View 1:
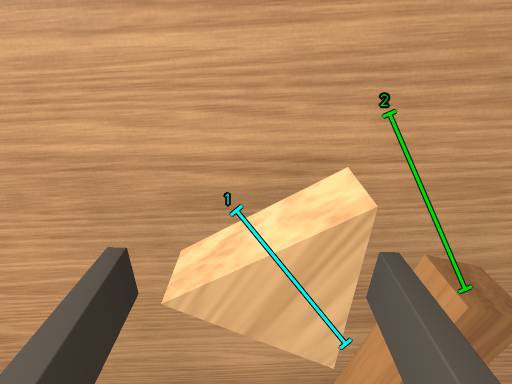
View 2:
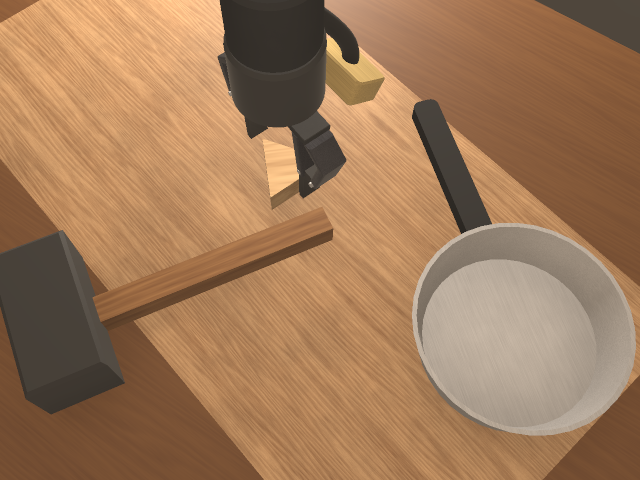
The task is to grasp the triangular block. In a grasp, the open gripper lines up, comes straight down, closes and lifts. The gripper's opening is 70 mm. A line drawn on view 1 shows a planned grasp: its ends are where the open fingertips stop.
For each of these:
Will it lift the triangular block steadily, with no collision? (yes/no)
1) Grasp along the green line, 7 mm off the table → no
